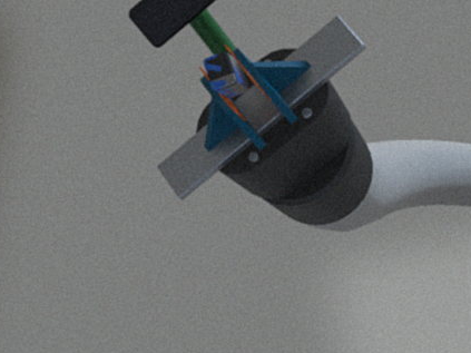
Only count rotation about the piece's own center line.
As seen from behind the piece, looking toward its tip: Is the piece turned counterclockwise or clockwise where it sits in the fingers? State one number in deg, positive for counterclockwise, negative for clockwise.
+20
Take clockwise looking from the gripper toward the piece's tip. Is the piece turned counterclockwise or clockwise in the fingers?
Counterclockwise
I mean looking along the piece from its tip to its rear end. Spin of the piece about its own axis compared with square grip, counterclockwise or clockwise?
Clockwise
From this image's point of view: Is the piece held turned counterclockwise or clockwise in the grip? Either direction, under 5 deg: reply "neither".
Clockwise
